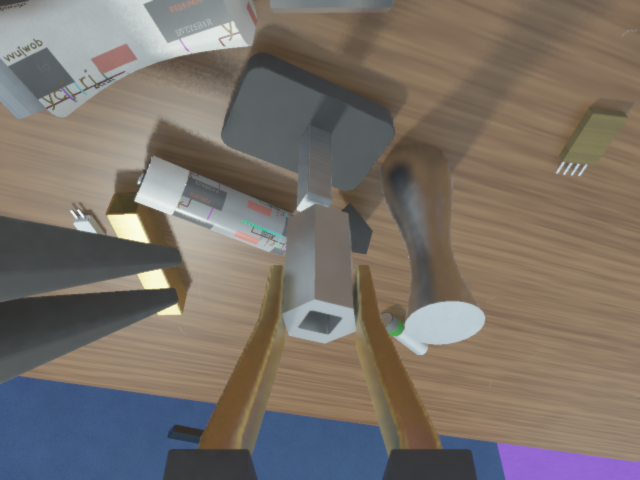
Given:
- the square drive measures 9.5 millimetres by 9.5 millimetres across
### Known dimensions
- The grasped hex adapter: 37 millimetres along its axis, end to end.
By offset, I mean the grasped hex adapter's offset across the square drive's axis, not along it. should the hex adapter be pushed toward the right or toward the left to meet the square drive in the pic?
toward the left

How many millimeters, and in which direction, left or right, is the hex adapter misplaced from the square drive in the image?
1.9 mm, right

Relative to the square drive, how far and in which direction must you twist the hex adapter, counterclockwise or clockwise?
Twist it 4° clockwise.

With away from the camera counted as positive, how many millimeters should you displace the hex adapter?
-1.0 mm
